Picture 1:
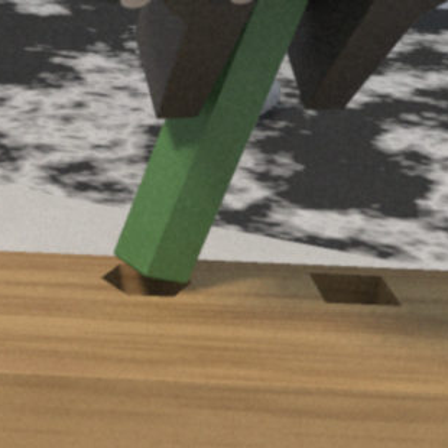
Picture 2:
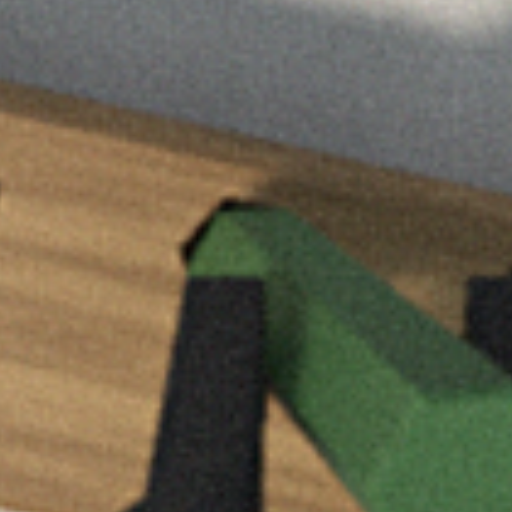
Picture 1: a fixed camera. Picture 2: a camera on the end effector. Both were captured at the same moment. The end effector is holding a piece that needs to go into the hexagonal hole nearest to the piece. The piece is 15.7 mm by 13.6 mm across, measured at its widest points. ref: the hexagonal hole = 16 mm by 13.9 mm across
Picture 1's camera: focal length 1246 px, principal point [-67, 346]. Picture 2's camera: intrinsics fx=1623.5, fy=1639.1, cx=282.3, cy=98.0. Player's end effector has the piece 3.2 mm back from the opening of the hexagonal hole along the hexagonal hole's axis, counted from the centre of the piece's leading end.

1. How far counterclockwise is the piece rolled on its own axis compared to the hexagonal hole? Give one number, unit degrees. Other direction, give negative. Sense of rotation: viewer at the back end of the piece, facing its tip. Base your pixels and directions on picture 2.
13
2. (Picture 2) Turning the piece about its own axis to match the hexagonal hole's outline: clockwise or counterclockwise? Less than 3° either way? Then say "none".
clockwise
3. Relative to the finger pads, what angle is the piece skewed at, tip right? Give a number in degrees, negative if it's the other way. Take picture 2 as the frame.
-15
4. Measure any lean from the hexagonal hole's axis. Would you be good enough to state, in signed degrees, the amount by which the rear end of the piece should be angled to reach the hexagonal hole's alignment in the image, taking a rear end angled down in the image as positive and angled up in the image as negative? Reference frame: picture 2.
-5°
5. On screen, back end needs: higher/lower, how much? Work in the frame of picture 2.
Higher, 5°
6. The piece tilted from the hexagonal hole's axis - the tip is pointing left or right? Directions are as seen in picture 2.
left
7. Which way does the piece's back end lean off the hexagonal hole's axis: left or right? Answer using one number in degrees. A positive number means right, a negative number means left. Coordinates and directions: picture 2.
13
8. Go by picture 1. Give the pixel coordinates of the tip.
[152, 263]
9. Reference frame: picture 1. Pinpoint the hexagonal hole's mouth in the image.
[146, 279]
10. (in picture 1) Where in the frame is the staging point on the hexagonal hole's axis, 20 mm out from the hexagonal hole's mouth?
[158, 171]
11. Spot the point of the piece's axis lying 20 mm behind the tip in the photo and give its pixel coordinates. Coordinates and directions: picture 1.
[195, 159]
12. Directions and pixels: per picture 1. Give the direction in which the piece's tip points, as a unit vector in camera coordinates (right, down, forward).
[-0.27, 0.84, 0.48]
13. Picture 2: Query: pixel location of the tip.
[252, 268]
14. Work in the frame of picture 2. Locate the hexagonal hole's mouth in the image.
[246, 262]
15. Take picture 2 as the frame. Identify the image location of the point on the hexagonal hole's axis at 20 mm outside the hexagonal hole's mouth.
[244, 290]
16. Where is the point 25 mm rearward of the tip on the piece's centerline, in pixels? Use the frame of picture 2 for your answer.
[311, 326]
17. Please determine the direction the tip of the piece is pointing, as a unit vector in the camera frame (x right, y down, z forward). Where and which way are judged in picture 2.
[-0.25, -0.13, 0.96]
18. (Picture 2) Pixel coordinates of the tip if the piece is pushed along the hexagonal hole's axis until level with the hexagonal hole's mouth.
[252, 264]
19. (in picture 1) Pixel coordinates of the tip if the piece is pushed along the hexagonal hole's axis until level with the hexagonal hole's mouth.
[150, 280]
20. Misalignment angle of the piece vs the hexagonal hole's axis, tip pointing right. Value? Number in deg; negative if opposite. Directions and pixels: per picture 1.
-14
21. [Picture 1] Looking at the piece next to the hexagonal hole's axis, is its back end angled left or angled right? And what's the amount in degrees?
14° right
